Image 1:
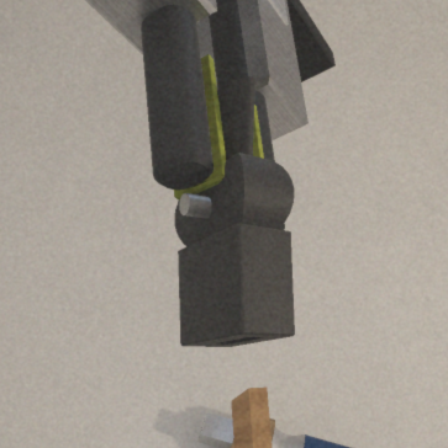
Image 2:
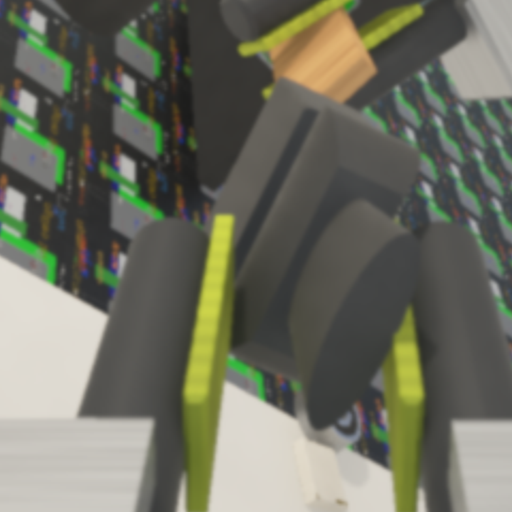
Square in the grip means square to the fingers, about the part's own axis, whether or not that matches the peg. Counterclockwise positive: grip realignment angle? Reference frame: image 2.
+26°
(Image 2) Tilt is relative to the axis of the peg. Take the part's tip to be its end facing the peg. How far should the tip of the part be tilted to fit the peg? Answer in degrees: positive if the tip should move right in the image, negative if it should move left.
+6°
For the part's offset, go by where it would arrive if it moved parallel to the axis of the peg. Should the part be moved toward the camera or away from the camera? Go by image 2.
toward the camera
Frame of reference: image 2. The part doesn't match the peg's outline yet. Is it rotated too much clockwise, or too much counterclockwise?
It's rotated too much counterclockwise.
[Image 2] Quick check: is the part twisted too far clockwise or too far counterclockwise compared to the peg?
counterclockwise
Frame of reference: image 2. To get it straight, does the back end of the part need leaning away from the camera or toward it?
Away from the camera
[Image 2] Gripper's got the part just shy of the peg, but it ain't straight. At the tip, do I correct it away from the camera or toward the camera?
Toward
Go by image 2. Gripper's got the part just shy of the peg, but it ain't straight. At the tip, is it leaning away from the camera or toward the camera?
Away
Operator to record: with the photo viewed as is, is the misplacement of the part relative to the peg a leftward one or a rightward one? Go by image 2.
Leftward
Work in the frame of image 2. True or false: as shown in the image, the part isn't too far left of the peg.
False
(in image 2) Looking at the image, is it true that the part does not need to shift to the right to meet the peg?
No
